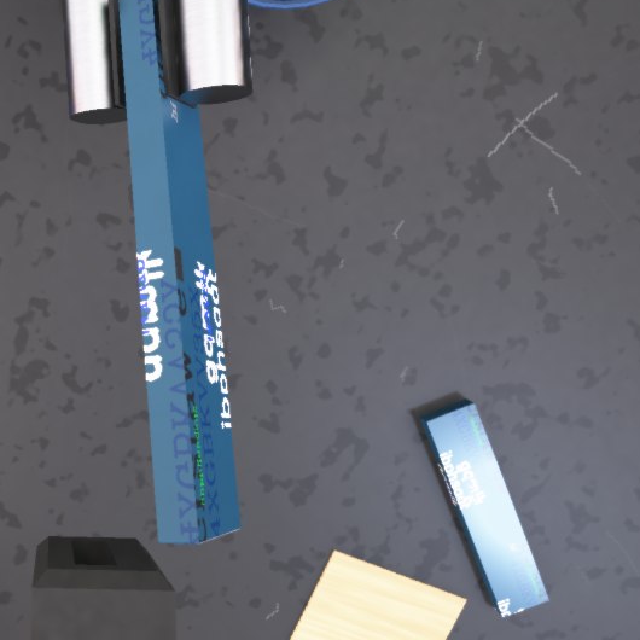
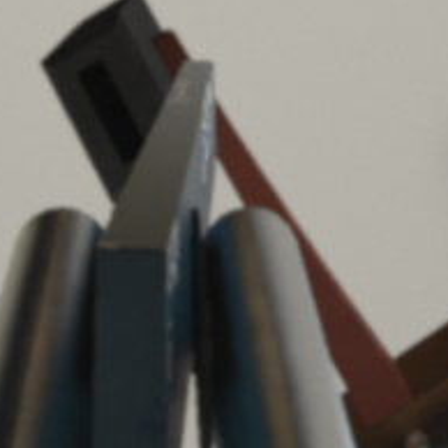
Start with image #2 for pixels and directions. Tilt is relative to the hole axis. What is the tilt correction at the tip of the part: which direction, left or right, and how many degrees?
Left, 5°
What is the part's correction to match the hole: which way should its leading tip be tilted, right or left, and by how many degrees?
Left, 5 degrees
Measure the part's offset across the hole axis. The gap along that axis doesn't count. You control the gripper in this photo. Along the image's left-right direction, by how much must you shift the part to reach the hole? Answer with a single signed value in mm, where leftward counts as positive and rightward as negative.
+16.9 mm
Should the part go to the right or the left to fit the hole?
It should go to the left.
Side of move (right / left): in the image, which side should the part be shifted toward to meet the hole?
Left
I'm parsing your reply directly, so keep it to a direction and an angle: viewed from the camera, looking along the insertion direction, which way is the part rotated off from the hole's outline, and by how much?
clockwise 30°
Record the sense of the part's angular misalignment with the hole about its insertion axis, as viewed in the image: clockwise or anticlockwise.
clockwise
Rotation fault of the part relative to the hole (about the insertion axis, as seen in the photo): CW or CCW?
CW
